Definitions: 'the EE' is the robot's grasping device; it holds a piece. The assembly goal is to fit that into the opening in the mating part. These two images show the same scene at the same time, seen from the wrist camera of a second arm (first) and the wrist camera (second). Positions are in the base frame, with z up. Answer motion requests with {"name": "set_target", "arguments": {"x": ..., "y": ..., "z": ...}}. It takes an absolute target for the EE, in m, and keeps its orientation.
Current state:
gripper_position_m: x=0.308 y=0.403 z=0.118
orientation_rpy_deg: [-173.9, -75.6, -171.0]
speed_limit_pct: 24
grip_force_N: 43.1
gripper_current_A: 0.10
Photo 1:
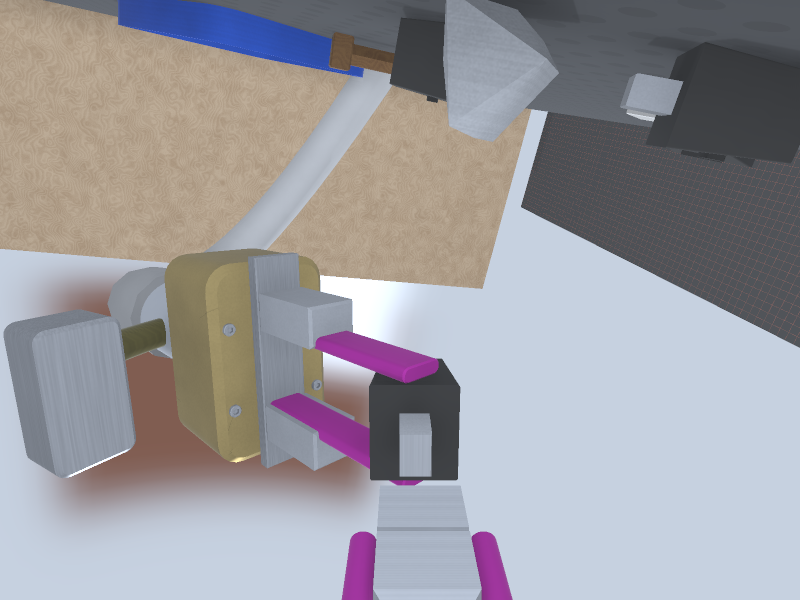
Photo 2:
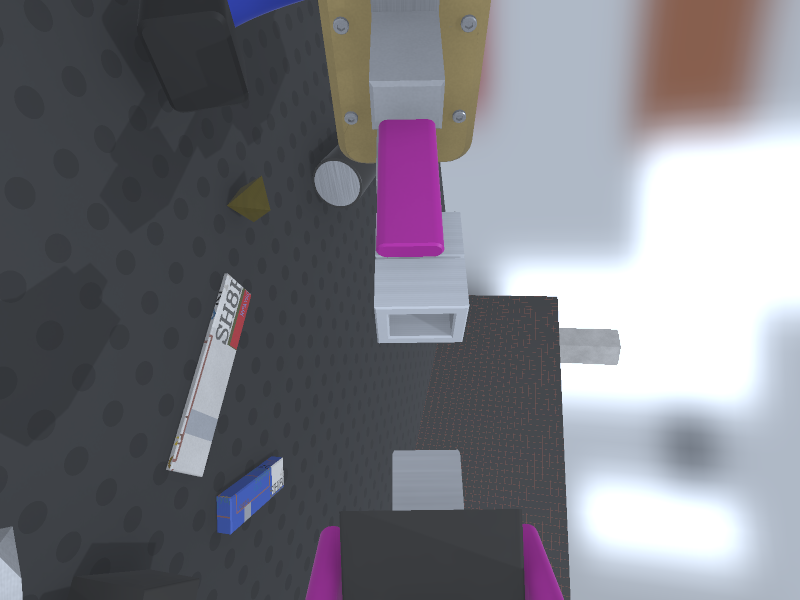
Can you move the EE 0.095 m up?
{"name": "set_target", "arguments": {"x": 0.308, "y": 0.403, "z": 0.213}}
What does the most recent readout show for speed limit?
24%
